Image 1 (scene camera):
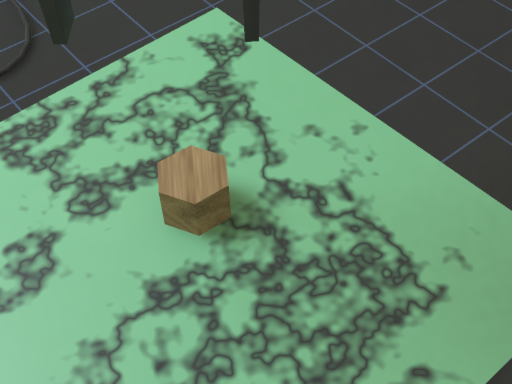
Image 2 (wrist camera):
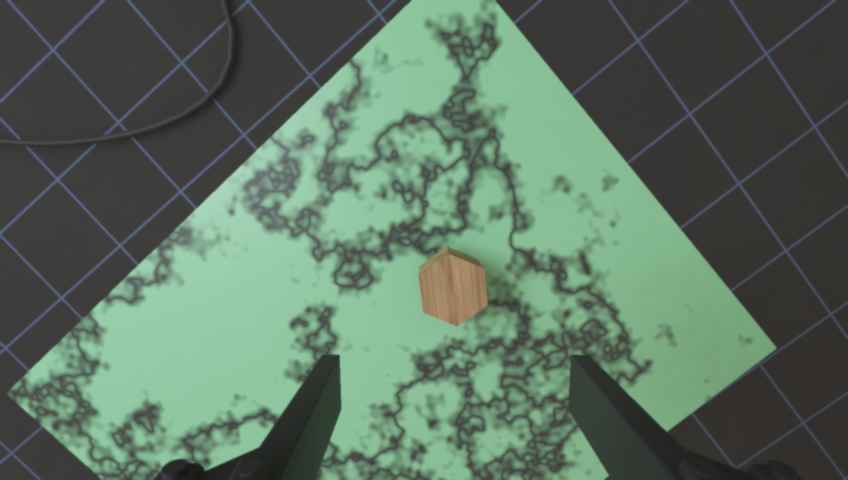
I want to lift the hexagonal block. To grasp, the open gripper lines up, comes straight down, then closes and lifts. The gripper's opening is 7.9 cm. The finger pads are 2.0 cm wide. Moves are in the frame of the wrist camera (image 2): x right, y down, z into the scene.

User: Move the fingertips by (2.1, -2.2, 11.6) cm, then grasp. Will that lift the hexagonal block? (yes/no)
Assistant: yes

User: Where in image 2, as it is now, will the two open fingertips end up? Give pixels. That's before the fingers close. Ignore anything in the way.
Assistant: (411, 282) and (537, 282)

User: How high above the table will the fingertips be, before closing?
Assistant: 1.3 cm
